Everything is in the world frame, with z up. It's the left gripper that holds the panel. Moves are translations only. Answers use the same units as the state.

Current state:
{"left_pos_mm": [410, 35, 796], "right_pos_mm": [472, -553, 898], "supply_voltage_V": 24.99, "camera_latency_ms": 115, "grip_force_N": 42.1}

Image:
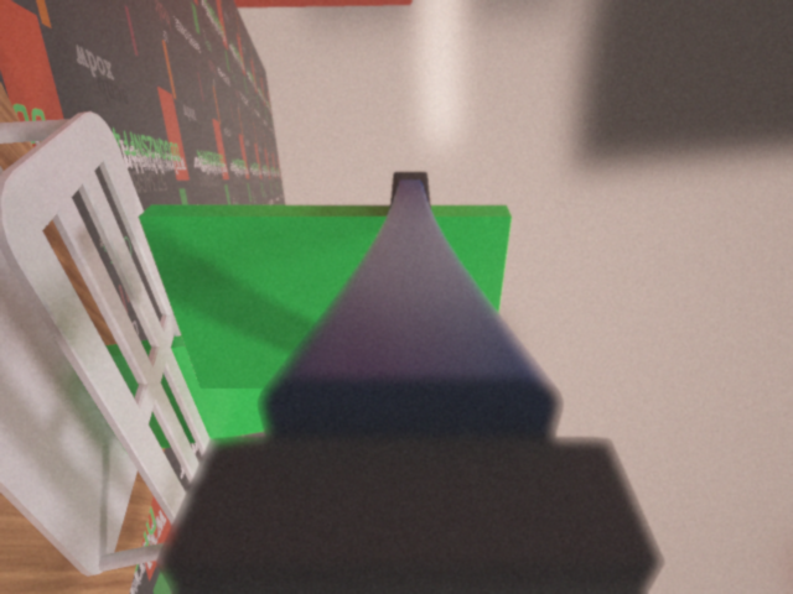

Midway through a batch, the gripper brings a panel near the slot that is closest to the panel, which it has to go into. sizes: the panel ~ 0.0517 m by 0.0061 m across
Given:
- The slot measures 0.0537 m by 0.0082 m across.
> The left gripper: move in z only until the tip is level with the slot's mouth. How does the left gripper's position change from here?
[0, 0, -17]
